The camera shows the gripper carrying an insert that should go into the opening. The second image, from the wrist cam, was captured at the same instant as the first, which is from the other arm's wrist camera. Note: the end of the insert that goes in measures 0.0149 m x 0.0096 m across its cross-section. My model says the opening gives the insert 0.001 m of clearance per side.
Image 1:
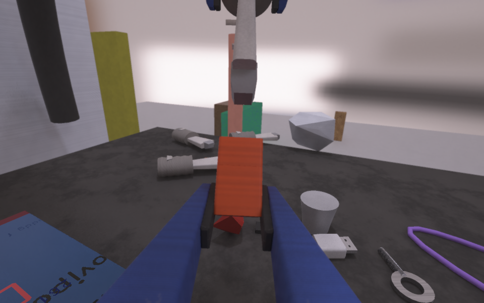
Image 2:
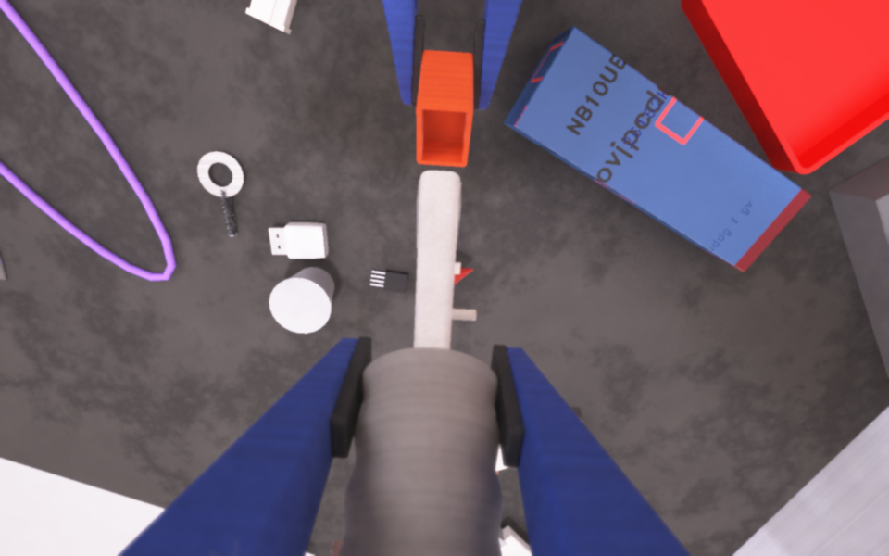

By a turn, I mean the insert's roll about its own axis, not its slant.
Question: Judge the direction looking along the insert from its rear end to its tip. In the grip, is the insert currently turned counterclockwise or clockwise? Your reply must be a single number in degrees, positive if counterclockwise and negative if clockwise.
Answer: 0.0

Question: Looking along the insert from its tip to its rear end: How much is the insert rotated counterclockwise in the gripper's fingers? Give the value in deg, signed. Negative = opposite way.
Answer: 0.0
